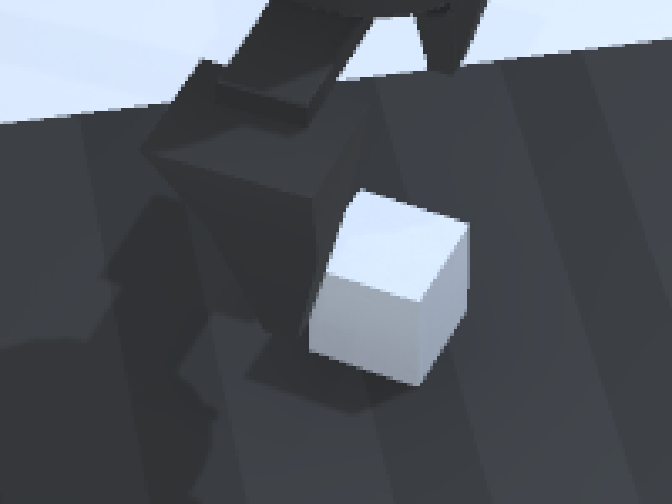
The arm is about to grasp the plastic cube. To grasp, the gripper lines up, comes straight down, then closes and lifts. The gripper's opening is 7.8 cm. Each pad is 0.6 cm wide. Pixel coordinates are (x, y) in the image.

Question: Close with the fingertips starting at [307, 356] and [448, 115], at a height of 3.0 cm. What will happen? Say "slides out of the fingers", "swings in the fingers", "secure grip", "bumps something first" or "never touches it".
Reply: never touches it
